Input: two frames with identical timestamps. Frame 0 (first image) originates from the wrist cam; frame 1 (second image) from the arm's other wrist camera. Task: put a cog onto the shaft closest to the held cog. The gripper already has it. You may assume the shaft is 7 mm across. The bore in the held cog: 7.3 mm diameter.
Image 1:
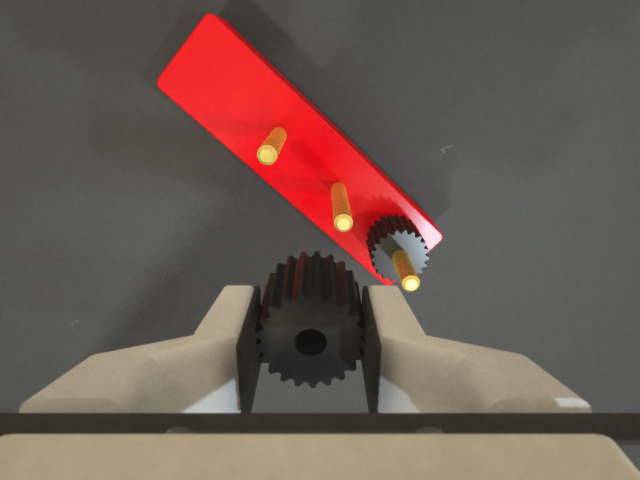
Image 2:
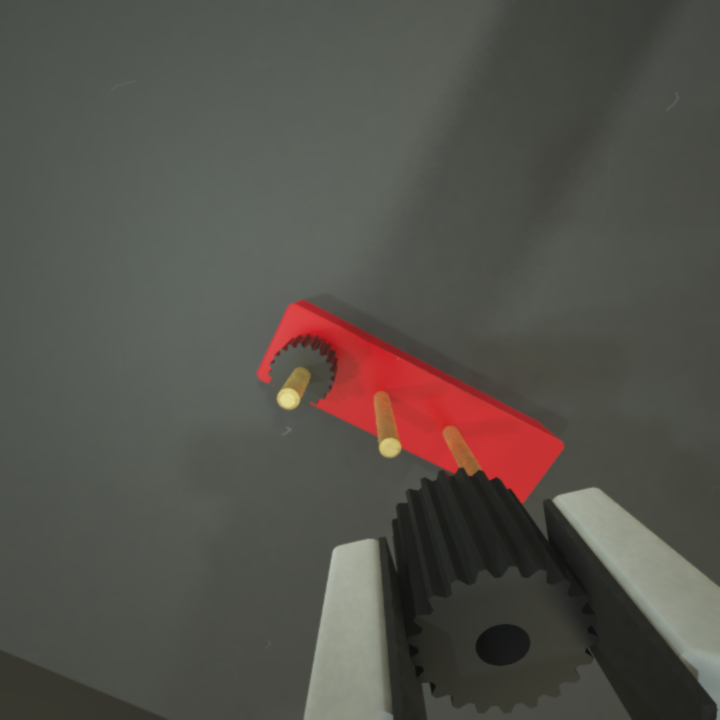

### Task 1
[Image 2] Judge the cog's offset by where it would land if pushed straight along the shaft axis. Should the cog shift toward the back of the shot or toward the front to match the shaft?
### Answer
Toward the back

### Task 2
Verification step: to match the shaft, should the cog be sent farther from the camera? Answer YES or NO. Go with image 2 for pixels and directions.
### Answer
YES

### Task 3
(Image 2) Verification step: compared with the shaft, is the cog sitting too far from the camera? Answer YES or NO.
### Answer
NO

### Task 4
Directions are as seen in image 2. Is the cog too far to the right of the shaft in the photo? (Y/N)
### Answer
Y

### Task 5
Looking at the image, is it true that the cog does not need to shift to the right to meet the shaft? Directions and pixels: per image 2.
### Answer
Yes
